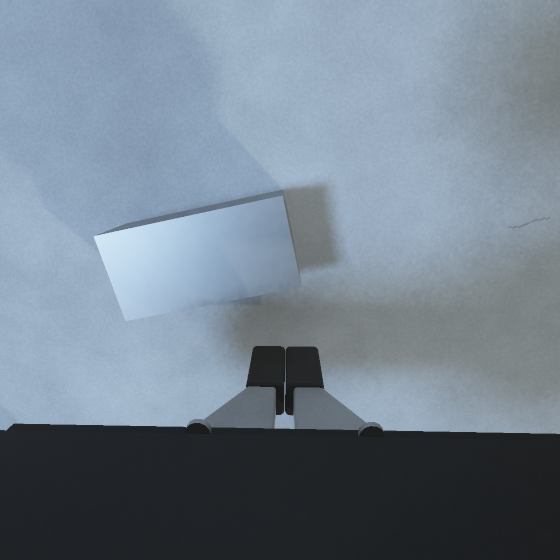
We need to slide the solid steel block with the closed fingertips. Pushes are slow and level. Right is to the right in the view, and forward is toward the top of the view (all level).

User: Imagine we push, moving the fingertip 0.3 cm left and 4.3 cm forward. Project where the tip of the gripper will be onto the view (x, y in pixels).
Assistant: (276, 232)

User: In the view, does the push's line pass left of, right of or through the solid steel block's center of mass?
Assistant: Right of it

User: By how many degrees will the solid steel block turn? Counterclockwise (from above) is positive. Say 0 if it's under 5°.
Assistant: 37
